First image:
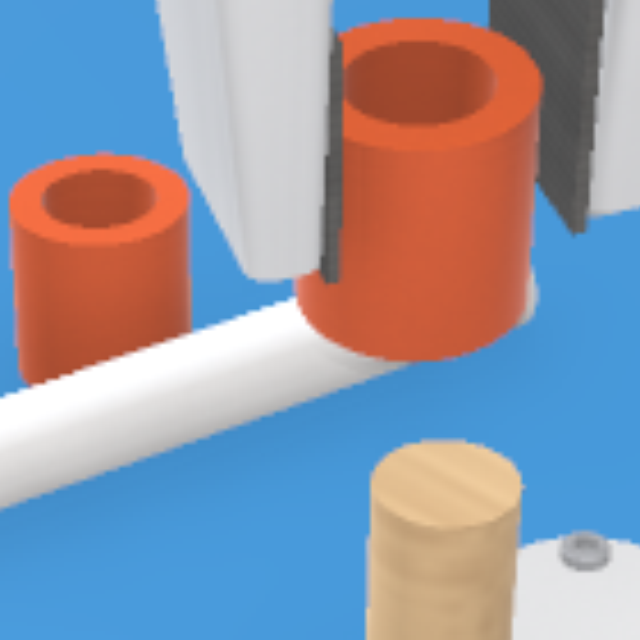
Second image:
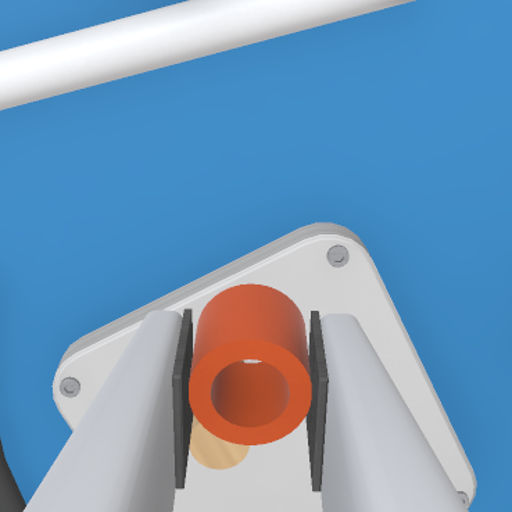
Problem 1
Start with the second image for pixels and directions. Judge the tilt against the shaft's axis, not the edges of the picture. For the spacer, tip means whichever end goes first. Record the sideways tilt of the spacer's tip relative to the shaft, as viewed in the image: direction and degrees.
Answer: Right, 2°
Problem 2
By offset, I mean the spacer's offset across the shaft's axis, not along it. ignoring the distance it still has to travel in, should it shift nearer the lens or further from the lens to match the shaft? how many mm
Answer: further from the lens, 21.0 mm
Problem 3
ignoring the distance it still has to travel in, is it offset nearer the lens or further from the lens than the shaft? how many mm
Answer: nearer the lens, 21.0 mm
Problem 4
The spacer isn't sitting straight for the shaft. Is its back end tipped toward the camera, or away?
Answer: Away
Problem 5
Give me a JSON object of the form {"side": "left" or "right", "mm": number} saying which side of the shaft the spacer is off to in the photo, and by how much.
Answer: {"side": "right", "mm": 5.6}
